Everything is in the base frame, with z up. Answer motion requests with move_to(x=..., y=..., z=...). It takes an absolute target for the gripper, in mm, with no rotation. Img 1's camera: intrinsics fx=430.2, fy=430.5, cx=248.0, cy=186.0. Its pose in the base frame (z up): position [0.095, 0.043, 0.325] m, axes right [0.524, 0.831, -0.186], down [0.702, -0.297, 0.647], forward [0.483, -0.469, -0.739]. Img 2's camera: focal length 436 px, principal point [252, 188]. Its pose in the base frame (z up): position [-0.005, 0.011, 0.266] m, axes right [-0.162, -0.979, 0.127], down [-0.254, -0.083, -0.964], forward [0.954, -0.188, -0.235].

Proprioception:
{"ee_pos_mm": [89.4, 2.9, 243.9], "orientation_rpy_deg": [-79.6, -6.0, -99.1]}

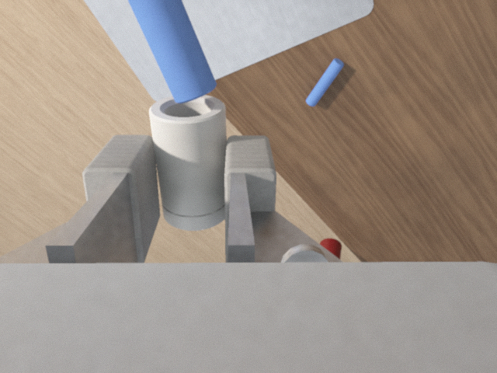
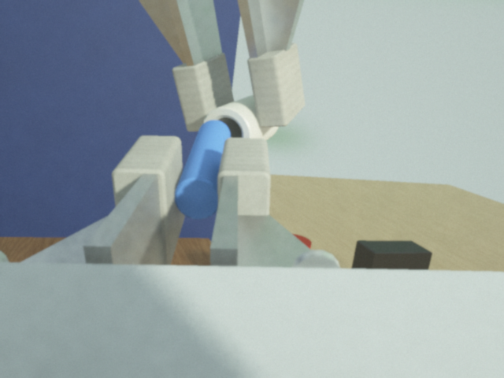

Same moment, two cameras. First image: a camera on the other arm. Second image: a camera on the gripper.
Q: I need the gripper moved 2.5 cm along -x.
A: move_to(x=64.4, y=2.9, z=243.9)
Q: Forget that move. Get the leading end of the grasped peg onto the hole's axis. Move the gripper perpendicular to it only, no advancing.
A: move_to(x=88.3, y=1.0, z=243.9)
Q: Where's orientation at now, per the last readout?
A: [-79.6, -6.0, -99.1]
